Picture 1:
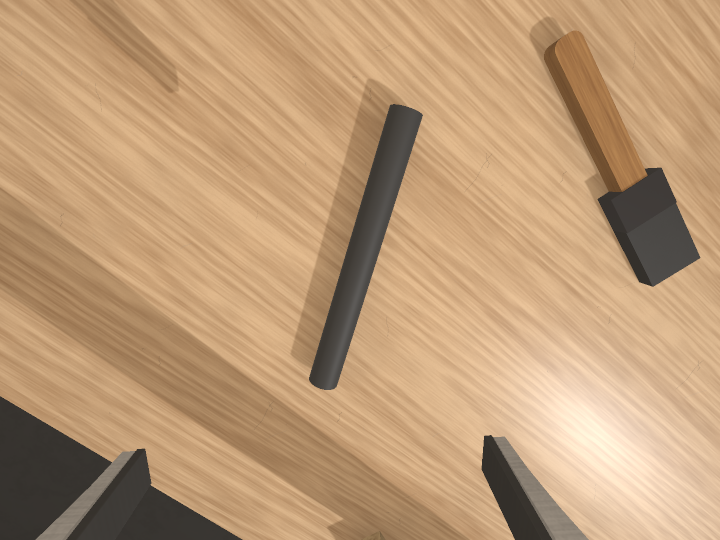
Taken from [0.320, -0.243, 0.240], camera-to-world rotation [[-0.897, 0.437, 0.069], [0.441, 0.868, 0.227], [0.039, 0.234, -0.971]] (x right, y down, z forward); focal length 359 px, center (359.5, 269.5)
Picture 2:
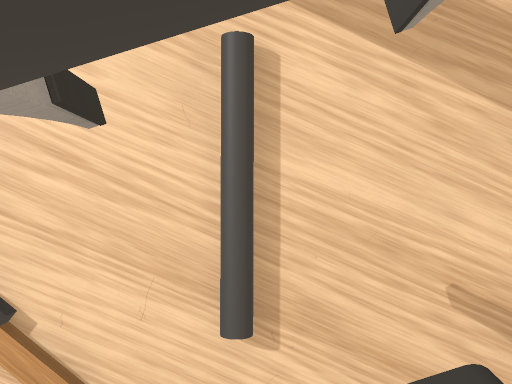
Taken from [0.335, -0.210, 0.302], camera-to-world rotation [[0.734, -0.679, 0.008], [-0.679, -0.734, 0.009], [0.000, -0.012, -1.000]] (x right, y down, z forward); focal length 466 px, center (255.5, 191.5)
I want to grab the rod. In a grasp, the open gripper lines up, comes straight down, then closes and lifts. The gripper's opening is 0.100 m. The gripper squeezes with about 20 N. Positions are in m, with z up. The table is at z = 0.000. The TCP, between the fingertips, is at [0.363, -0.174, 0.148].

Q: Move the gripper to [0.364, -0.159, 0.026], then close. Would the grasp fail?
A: Yes

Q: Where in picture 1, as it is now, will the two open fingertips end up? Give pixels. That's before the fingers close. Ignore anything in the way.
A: [263, 338] and [419, 333]

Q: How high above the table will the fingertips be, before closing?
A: 0.026 m

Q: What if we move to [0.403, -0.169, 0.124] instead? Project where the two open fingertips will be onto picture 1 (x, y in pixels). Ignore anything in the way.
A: [101, 469] and [369, 458]
